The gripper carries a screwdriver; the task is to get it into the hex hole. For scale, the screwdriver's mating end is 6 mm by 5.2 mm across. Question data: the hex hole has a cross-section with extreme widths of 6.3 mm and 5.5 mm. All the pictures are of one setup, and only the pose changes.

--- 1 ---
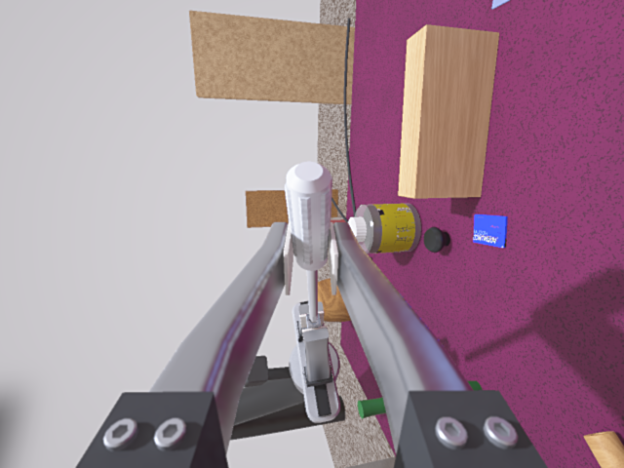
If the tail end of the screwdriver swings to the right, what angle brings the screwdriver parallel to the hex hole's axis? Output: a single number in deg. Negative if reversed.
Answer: 1
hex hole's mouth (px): [313, 319]

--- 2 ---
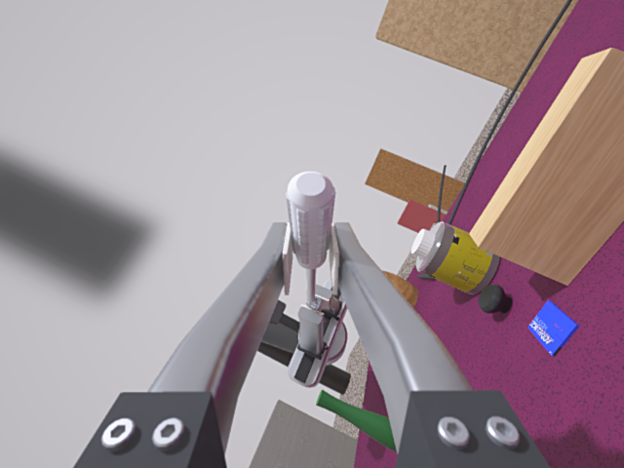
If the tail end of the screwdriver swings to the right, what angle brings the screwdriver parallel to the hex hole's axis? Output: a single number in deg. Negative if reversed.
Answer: -6
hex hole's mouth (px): [314, 301]

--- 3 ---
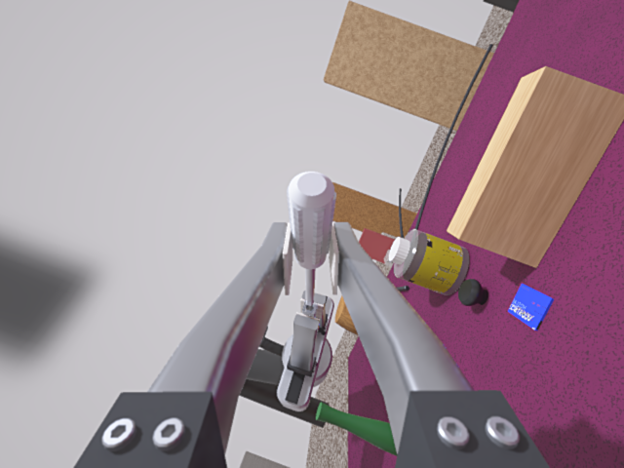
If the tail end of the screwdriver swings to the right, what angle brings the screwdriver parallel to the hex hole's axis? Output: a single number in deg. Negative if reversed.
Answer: 0
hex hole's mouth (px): [309, 306]

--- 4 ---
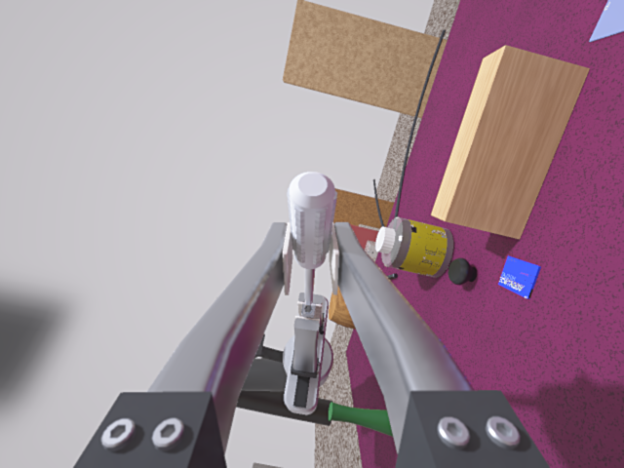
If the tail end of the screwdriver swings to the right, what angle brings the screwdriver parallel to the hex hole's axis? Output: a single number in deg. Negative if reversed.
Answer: -1
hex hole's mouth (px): [308, 308]

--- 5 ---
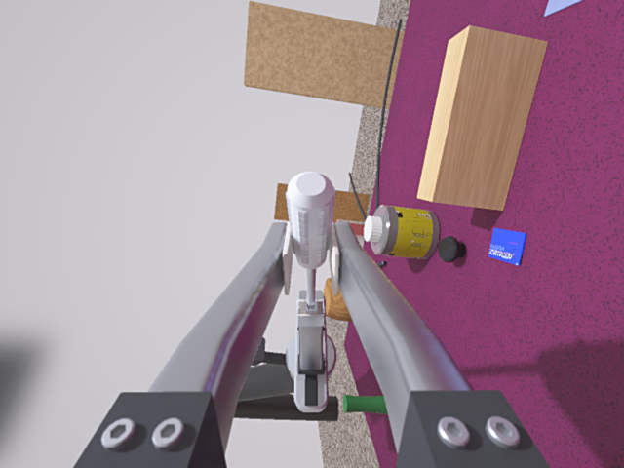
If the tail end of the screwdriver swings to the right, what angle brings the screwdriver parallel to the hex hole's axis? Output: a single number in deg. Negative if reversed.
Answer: 0
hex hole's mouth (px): [311, 305]

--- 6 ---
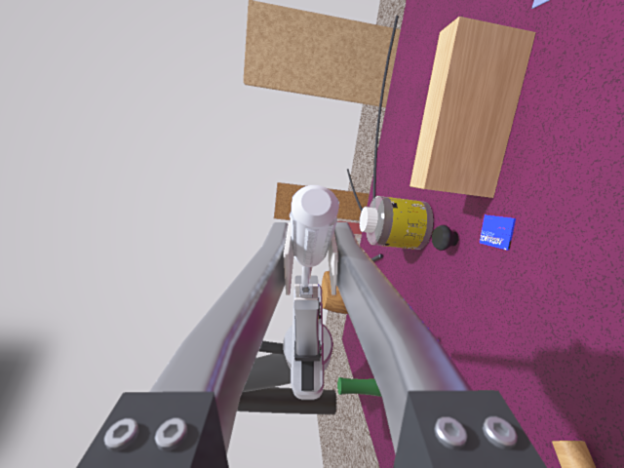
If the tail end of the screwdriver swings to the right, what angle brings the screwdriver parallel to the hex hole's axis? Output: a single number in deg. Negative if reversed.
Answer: -2
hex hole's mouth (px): [306, 288]

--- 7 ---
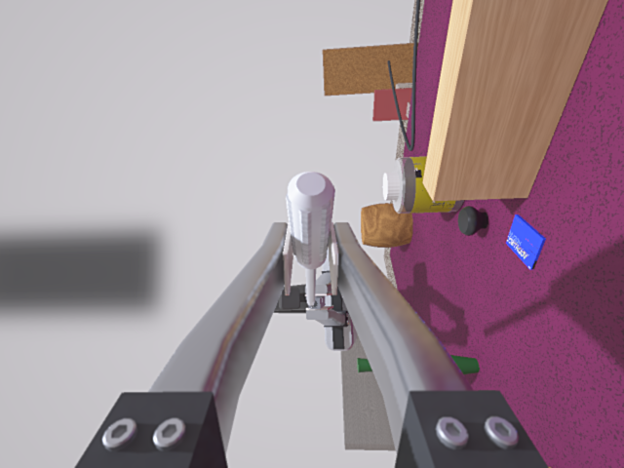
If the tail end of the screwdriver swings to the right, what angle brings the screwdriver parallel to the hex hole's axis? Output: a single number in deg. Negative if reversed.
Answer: -12
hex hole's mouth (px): [314, 304]

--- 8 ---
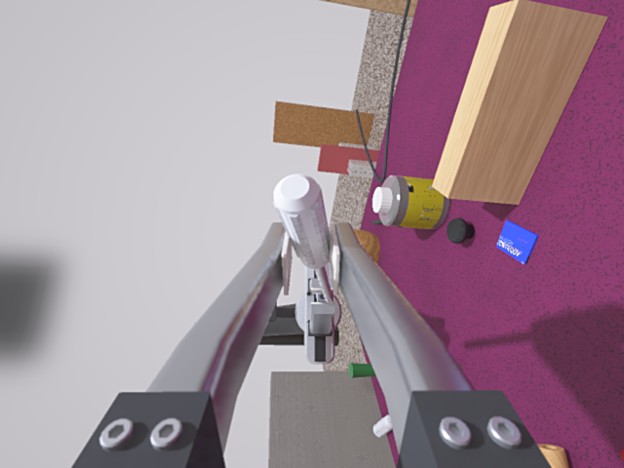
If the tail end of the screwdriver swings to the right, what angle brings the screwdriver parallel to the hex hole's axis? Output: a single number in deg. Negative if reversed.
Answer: 8
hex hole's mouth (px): [323, 296]
